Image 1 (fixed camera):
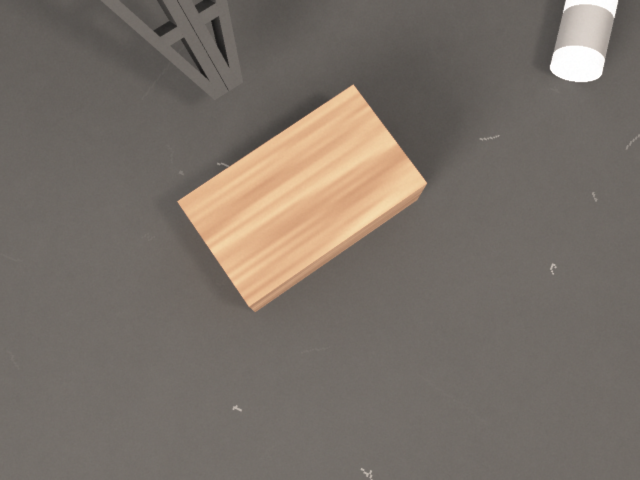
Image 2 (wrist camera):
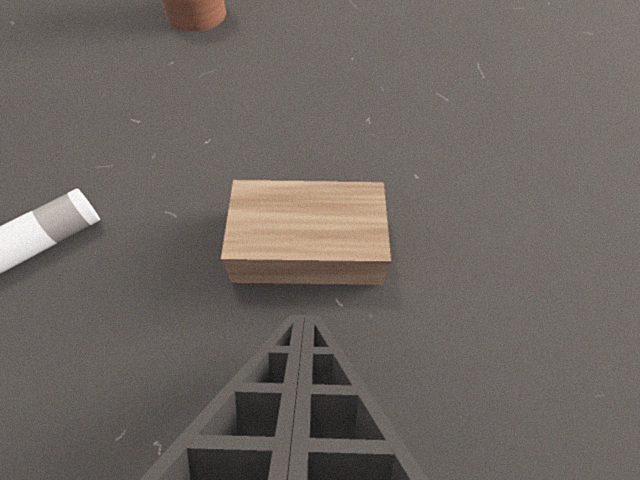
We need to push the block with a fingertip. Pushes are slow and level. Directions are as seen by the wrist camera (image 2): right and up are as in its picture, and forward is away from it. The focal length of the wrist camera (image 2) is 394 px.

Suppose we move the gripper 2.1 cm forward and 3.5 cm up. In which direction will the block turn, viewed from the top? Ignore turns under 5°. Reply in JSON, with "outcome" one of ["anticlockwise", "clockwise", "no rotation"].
{"outcome": "no rotation"}

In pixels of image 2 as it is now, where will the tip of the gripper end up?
(306, 230)

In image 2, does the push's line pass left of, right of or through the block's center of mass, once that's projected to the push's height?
Through it
